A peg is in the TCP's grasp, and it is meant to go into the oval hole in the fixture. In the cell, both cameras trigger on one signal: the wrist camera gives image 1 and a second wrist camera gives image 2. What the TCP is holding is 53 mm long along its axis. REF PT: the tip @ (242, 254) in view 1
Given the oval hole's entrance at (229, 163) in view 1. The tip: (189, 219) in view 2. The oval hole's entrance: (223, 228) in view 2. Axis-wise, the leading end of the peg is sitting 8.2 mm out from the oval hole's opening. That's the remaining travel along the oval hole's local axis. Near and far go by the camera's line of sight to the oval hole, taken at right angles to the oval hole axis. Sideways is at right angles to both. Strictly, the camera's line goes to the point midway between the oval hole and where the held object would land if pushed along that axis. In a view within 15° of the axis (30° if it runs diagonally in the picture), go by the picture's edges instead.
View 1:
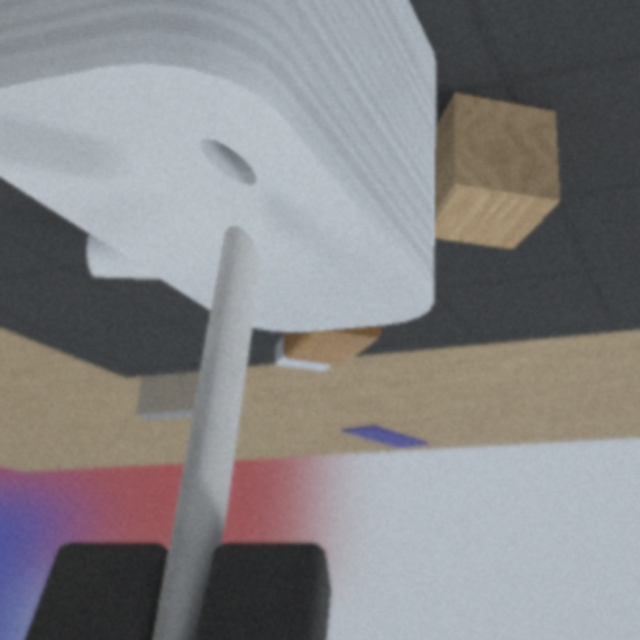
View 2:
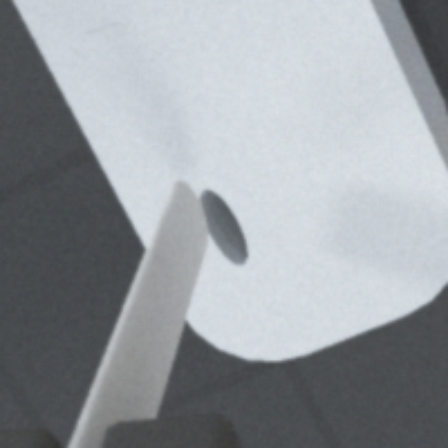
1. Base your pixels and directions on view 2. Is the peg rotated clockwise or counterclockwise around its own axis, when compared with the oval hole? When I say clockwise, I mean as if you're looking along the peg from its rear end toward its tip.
clockwise
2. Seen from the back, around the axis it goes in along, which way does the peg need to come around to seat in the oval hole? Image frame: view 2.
Counterclockwise
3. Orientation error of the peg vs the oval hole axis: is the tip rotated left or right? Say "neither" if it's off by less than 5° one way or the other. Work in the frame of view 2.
left
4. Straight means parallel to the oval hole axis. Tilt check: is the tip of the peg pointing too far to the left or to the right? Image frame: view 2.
left
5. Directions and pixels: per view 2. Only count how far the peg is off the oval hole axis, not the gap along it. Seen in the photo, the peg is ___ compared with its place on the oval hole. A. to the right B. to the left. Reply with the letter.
B
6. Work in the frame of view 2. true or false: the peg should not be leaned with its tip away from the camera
false
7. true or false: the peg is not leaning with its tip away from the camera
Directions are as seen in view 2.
true
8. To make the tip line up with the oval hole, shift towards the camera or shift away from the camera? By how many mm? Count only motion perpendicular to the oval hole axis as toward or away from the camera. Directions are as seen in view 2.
3 mm away
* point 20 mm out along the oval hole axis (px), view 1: (206, 355)
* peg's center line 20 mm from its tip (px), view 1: (213, 436)
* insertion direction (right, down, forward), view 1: [0.01, -0.92, 0.39]
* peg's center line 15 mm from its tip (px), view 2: (154, 320)
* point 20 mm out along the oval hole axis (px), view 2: (180, 309)
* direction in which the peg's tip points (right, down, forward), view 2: [0.04, -0.47, 0.88]
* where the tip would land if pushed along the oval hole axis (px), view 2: (206, 192)
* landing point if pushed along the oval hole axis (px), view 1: (249, 183)
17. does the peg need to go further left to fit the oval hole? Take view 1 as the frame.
yes
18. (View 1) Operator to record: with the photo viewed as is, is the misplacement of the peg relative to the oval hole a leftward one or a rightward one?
Rightward
